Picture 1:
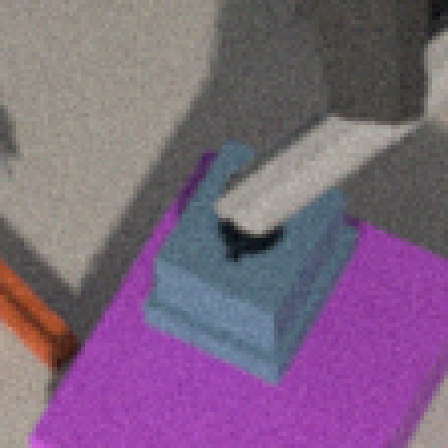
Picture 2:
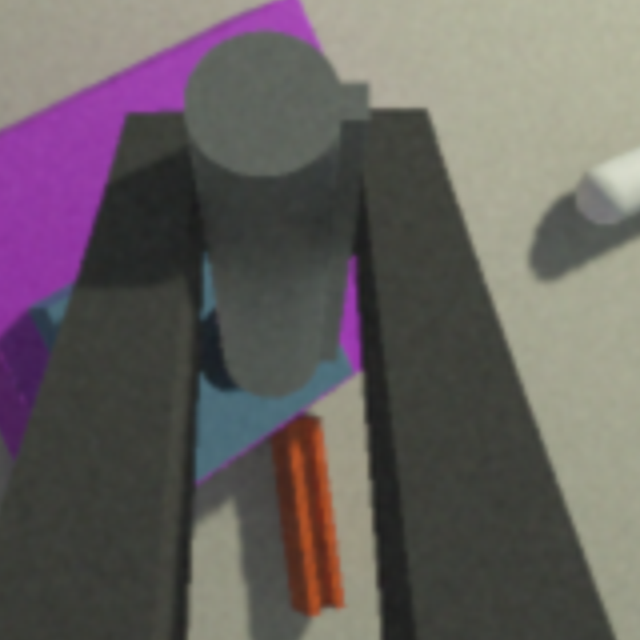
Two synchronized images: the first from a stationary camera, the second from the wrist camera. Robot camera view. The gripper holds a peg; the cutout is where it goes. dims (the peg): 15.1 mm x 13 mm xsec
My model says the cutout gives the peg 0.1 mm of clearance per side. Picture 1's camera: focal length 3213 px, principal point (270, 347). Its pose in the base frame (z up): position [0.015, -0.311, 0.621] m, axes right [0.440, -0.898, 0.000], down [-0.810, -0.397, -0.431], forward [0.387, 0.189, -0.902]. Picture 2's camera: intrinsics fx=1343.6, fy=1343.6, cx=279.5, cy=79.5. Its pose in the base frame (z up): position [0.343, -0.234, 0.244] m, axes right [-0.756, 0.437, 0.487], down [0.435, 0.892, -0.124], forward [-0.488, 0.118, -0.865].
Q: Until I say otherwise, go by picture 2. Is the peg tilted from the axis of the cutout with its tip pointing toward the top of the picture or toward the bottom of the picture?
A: down
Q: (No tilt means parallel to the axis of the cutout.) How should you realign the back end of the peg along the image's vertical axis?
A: Tilt it down
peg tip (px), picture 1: (250, 202)
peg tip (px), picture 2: (272, 349)
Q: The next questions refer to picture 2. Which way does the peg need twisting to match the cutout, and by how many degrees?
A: Counterclockwise, 32°
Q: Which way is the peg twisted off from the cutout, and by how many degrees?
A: Clockwise, 32°
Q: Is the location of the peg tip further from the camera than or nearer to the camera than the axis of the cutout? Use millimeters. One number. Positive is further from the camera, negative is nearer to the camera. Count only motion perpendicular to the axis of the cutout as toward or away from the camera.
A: 0
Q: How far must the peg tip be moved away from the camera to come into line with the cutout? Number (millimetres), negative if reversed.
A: 0
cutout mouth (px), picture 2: (237, 346)
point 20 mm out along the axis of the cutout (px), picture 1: (250, 176)
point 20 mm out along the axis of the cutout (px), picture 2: (309, 354)
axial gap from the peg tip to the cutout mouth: 10 mm
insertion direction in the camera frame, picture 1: [0.00, 0.43, 0.90]
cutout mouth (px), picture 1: (251, 226)
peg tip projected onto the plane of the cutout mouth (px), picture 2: (238, 346)
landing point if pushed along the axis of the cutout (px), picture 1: (250, 226)
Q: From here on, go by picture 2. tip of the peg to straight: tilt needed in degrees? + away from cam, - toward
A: -31°
